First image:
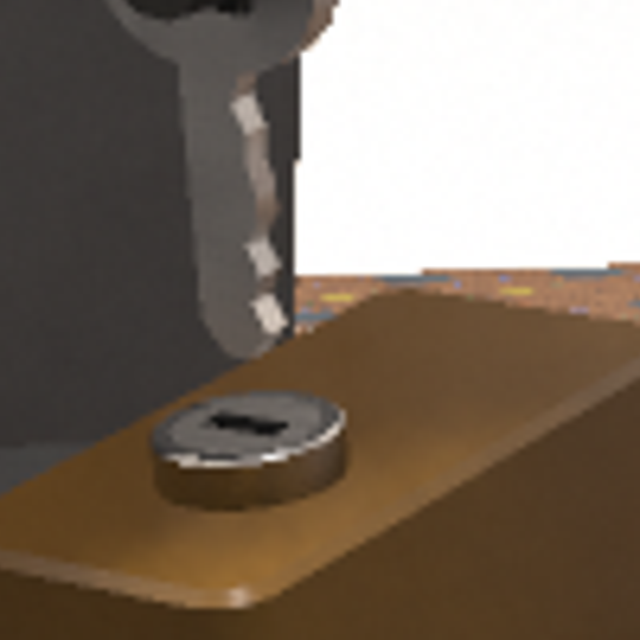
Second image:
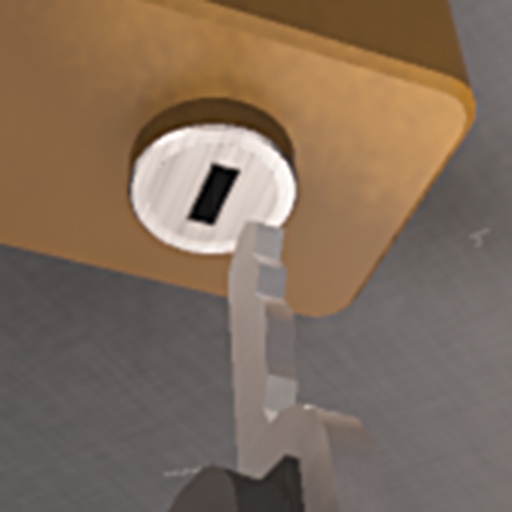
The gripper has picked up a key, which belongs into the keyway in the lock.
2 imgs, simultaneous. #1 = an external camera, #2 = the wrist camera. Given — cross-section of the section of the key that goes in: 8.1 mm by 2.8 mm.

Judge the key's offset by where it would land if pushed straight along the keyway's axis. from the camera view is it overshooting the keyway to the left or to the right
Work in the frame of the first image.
to the right
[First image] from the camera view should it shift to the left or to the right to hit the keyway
to the left
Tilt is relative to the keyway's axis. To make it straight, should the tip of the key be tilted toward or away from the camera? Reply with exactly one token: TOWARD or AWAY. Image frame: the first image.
TOWARD
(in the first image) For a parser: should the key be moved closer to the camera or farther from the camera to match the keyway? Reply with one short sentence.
It should be moved farther from the camera.
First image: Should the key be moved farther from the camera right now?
Yes
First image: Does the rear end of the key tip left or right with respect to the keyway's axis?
Right
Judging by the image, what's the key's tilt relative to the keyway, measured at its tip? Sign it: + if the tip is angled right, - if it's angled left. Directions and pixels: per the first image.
-2°
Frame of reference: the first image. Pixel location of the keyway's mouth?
(246, 424)
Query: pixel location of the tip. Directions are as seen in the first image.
(248, 352)
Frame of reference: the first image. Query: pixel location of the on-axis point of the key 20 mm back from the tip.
(229, 146)
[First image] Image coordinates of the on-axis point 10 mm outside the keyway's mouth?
(233, 324)
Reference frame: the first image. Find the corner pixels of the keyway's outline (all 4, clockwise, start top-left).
(199, 424), (221, 412), (293, 425), (271, 437)
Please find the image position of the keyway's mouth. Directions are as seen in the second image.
(213, 195)
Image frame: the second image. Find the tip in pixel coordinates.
(254, 232)
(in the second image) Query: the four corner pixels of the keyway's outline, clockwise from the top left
(212, 161), (241, 169), (213, 226), (185, 219)
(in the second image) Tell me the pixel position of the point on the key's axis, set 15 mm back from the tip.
(263, 341)
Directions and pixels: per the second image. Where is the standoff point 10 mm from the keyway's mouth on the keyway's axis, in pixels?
(214, 261)
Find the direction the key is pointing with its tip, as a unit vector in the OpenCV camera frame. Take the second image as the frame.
[-0.02, -0.74, 0.67]
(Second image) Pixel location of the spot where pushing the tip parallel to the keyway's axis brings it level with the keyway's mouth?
(251, 175)
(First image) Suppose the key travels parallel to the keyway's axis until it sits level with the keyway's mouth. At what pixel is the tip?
(259, 441)
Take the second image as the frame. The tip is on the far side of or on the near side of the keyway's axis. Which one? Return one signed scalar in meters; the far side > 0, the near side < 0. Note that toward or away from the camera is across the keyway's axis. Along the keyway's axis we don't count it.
-0.0026
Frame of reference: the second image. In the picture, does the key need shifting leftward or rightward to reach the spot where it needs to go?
It needs shifting leftward.
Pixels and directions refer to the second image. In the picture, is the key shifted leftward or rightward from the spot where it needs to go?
It's shifted rightward.
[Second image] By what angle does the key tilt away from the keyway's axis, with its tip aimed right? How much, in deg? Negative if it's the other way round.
-1
